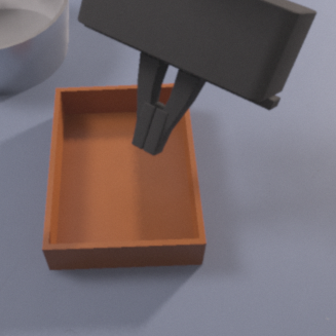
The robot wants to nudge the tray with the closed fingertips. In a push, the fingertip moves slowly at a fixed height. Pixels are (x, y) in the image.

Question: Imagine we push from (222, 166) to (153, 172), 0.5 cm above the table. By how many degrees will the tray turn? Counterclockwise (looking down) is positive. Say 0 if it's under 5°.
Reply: 0
